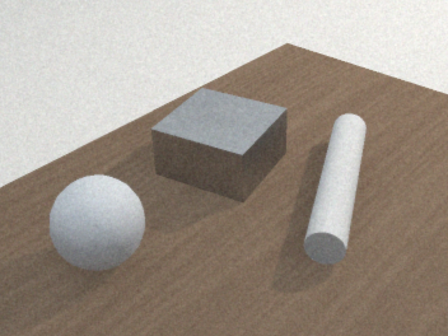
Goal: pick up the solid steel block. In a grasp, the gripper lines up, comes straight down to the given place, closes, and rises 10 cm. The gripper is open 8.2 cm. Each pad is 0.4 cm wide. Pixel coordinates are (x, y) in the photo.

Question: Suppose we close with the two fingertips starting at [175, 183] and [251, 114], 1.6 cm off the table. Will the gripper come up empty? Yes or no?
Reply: No
